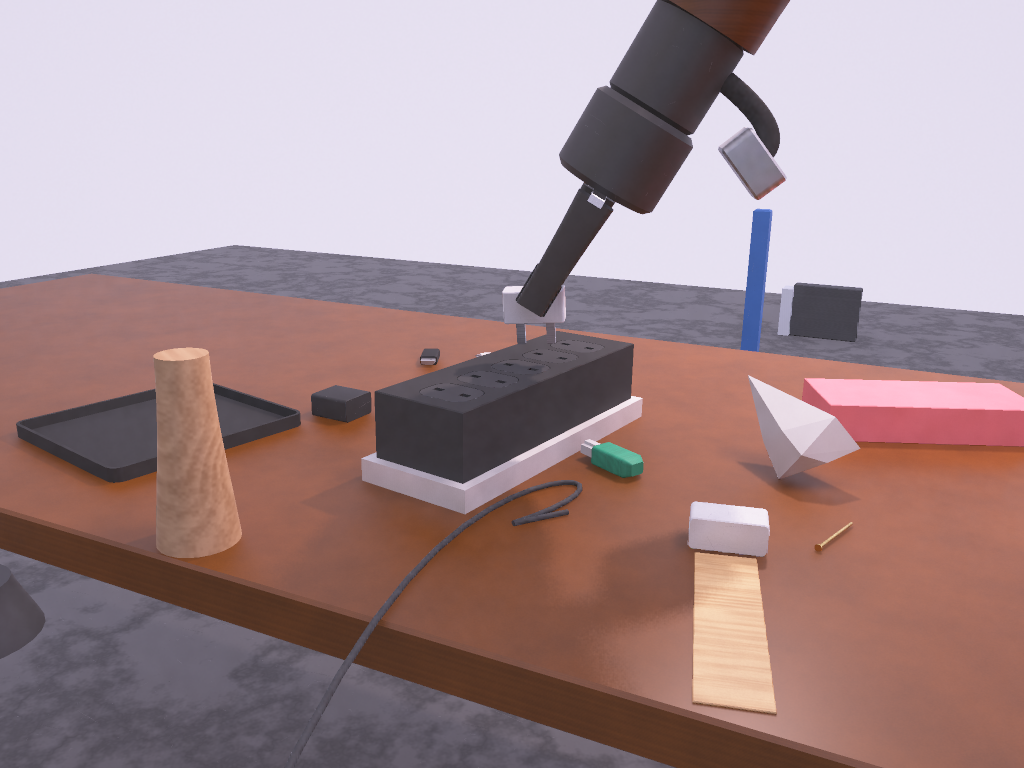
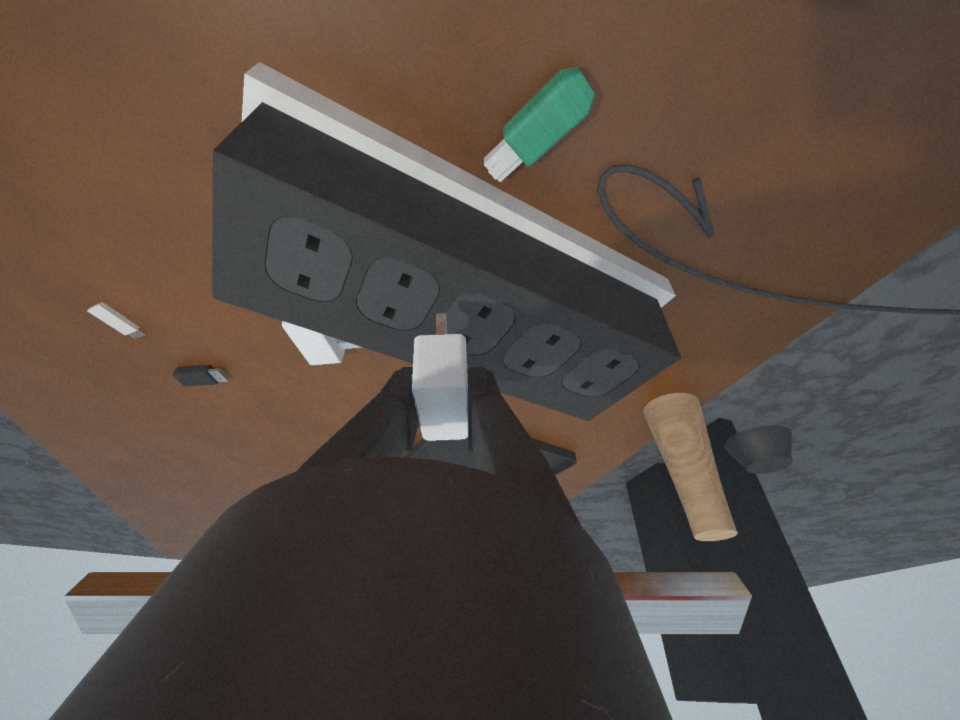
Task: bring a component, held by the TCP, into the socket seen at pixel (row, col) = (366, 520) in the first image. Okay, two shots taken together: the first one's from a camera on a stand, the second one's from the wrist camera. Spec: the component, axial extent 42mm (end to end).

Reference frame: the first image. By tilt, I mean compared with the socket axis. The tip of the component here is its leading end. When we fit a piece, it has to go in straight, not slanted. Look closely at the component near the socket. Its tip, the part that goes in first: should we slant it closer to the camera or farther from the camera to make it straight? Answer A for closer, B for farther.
A

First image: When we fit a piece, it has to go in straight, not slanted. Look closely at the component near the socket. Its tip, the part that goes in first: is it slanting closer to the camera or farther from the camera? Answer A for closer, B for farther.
B

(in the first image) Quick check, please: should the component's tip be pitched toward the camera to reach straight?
Yes

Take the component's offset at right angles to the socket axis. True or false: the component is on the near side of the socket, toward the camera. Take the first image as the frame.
False

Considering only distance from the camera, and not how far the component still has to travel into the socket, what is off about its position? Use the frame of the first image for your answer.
It is too far from the camera

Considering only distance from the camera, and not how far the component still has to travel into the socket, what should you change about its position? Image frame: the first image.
Move it closer to the camera

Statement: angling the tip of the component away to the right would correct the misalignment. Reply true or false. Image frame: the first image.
false

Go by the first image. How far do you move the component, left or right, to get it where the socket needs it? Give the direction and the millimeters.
11.4 mm left
